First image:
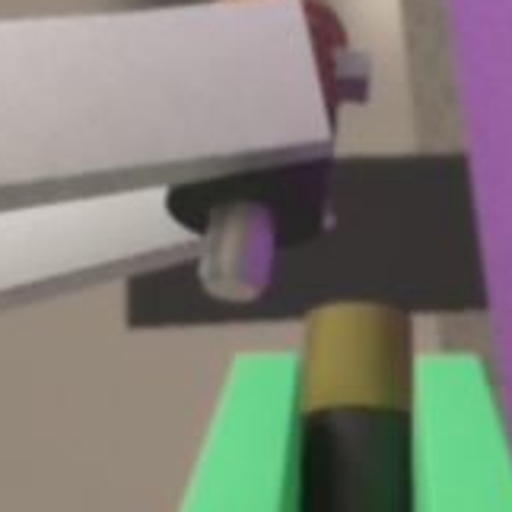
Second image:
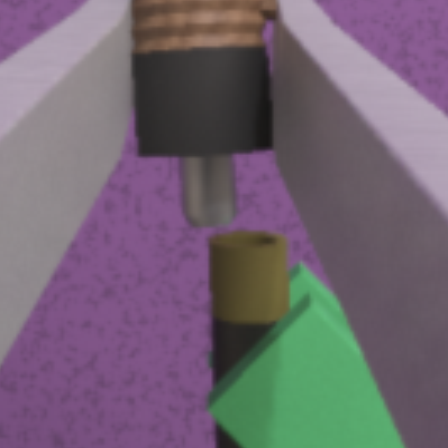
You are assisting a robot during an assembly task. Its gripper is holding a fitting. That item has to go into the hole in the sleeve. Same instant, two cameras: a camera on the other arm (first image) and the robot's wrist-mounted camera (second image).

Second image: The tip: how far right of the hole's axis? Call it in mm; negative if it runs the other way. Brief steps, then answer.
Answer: Tip at (210, 224), hole at (247, 238)
Gap along the axis ≈ 5.0 mm
Pushed straight in, it lands at (211, 263)
Its miss has a component of 36.3 px left
Scale that way ≈ 7.38 px/mm
Offset = 36.3 / 7.38 = 4.9 mm
Answer: -4.9
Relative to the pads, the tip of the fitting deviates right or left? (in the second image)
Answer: right
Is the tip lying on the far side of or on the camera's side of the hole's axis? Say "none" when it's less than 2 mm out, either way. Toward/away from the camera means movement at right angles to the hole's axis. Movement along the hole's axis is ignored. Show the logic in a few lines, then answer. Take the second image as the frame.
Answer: The second image: tip at (210, 224), hole at (247, 238)
The first image: tip at (231, 290), hole at (359, 321)
Let g be the gap along the axis, d the offset away from the second image's camera, and s the offset to the right in the second image
s ≈ -4.9 mm
In the second image it looks 1.9 mm out along the axis: 0.98 g + 0.21 d = 1.9
In the first image it looks -14.1 mm across the axis (right is positive): 1.0 d = -14.1
Solving: g = 5.0 mm, d = -14.1 mm
Answer: camera's side
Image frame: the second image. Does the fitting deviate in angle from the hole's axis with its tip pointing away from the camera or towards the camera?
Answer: towards
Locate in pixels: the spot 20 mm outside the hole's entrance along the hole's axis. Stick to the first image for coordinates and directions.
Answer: (361, 151)
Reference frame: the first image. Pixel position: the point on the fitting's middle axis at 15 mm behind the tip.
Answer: (252, 171)
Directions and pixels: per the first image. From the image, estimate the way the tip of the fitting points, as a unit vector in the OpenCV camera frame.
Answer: [-0.09, 0.86, -0.50]
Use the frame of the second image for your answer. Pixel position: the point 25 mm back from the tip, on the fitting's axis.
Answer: (197, 33)
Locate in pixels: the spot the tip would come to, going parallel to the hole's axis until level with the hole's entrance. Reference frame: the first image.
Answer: (228, 334)
